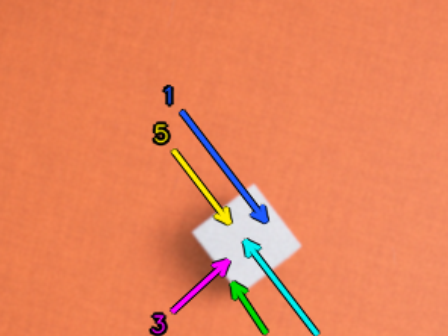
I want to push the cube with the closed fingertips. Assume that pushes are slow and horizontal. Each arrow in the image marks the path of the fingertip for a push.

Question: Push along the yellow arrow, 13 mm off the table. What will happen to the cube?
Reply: It slides along with almost no turn.

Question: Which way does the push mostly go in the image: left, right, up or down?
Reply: down

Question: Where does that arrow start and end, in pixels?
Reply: From [174, 151] to [228, 222]
